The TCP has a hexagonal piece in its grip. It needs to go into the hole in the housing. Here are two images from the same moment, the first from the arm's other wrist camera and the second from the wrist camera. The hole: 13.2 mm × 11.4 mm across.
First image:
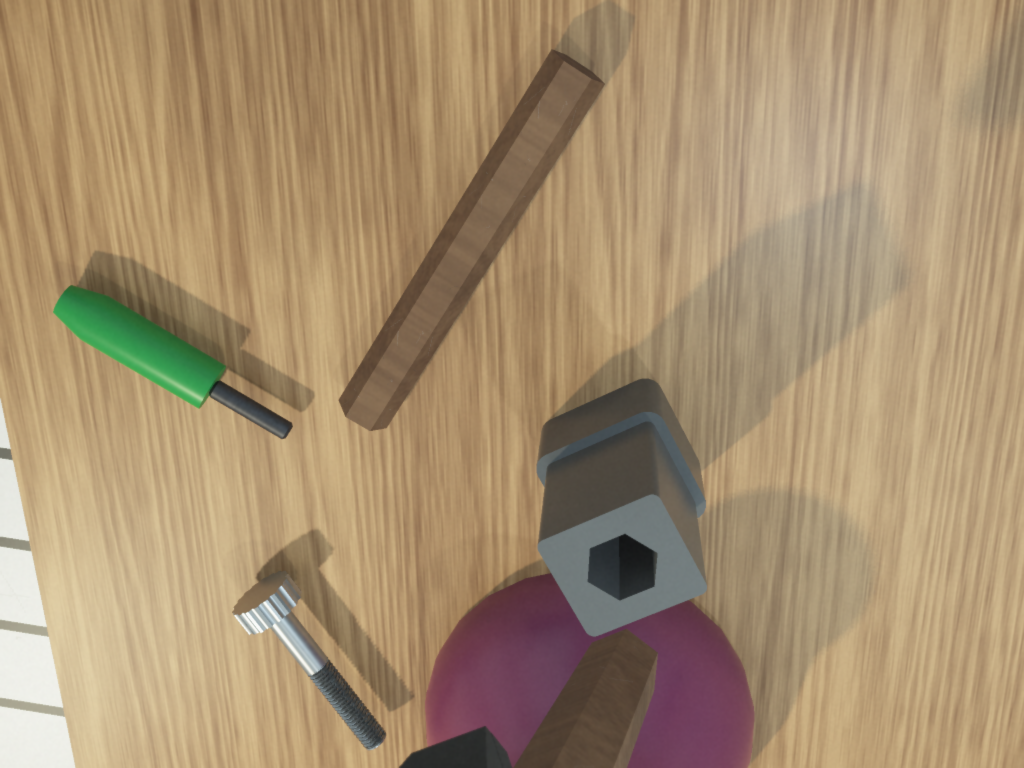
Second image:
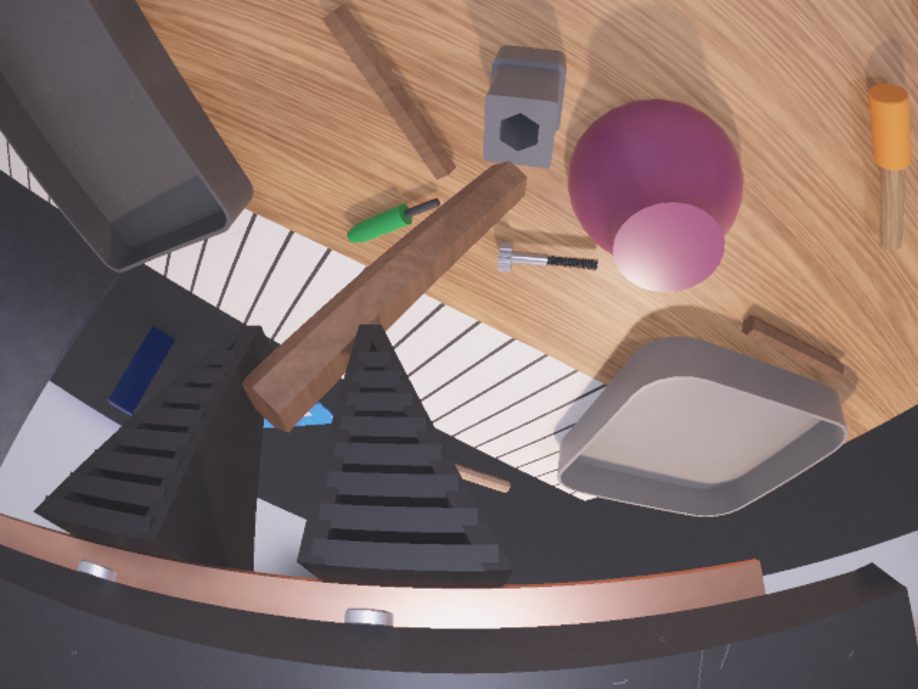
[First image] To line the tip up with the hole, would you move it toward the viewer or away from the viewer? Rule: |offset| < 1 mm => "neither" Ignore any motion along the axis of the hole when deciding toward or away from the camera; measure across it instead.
neither
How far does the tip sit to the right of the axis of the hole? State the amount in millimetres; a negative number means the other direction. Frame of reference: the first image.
0
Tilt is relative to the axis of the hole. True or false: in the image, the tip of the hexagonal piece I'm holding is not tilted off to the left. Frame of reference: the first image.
True
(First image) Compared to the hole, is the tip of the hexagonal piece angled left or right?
Right.
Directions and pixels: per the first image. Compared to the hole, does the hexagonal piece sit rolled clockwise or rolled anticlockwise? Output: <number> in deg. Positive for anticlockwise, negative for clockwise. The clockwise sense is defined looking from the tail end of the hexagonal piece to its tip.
0
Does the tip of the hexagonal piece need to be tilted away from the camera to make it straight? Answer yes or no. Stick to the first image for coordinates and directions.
no
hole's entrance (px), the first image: (622, 567)
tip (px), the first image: (622, 666)
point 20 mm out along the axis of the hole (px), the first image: (623, 635)
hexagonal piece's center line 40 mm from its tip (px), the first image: (577, 760)
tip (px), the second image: (508, 180)
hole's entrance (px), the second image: (519, 132)
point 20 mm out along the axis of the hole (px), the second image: (512, 165)
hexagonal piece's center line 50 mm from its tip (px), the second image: (381, 293)
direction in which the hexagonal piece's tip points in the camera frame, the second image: [0.54, -0.64, 0.55]
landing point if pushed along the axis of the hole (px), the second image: (519, 133)
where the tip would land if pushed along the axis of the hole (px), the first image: (621, 567)
